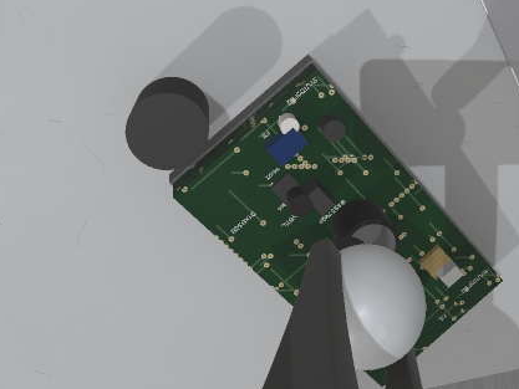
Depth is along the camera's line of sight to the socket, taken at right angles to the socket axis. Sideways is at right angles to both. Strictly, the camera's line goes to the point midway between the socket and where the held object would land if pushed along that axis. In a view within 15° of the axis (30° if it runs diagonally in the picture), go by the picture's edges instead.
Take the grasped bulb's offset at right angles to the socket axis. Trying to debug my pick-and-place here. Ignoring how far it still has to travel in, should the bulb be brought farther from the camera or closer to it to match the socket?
Farther
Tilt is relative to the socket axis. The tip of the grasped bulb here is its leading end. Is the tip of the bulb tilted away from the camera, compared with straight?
Yes
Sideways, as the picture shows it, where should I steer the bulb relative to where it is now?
Further right
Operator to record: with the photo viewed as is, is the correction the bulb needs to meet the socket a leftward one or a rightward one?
Rightward
